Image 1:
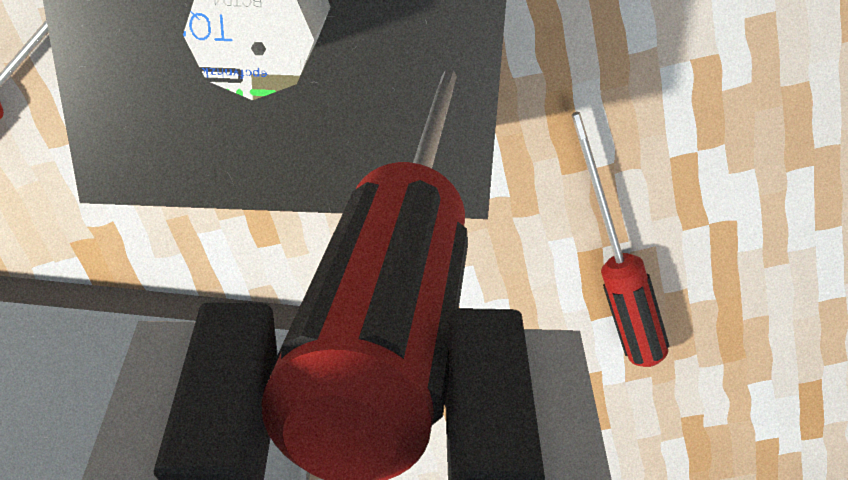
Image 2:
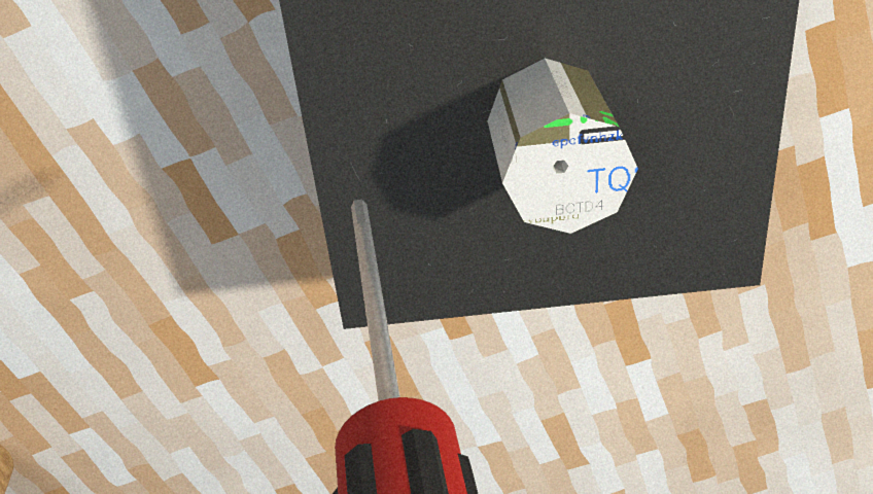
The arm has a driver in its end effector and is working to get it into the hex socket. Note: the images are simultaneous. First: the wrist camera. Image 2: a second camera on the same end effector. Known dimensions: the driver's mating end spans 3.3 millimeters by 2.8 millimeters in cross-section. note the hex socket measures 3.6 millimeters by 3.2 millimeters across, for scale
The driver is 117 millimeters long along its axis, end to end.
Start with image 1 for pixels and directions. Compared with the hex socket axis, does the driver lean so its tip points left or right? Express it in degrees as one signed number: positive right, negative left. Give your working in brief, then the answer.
Tip at [449, 75]
50 mm back along its center line: [422, 165]
If it were straight, that would be at [453, 167]
The difference has a component of 29.5 px left
At about 5.96 px/mm, that's 29.5 / 5.96 = 4.9 mm
Its rear end leans asin(4.9 / 50) = 6° that way, so its tip points right
=> +6
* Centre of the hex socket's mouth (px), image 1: [258, 48]
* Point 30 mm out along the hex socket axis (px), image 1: [229, 90]
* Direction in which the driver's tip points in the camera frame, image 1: [0.12, -0.47, 0.87]
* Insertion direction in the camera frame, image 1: [0.01, -0.48, 0.88]
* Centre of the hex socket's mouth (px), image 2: [560, 166]
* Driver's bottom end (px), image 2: [358, 205]
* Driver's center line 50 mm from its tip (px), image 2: [382, 358]
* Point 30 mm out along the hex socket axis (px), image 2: [588, 239]
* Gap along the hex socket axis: 10.0 mm
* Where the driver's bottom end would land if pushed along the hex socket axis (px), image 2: [360, 182]
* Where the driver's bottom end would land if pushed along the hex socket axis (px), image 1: [448, 62]
